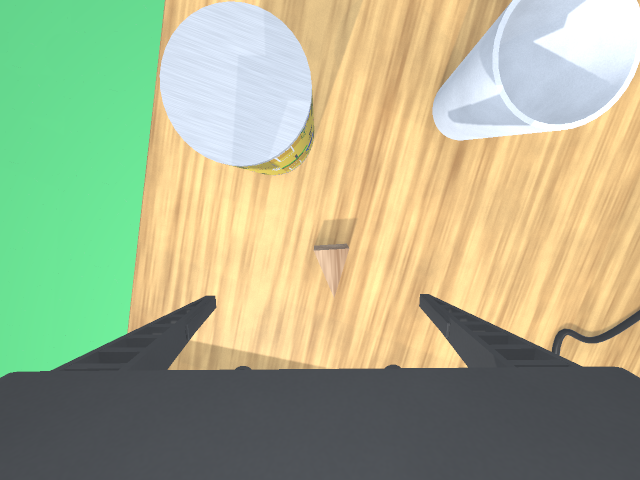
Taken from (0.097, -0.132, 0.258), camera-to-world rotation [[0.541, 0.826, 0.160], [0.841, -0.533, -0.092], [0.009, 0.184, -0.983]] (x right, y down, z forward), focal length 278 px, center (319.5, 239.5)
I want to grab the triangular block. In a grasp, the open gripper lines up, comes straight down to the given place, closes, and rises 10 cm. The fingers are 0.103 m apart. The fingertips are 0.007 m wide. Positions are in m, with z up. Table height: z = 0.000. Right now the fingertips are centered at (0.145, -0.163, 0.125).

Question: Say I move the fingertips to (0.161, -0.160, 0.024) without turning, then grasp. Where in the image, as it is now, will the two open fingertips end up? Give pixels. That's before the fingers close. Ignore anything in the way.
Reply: (271, 268) and (390, 267)

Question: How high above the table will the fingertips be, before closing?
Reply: 0.024 m

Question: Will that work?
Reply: No.

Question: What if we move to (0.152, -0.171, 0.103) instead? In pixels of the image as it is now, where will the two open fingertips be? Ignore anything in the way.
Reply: (225, 303) and (399, 302)

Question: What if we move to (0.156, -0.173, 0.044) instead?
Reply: (250, 278) and (378, 277)

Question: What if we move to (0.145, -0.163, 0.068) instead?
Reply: (243, 269) and (389, 269)

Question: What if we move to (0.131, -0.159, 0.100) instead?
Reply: (222, 262) and (399, 261)
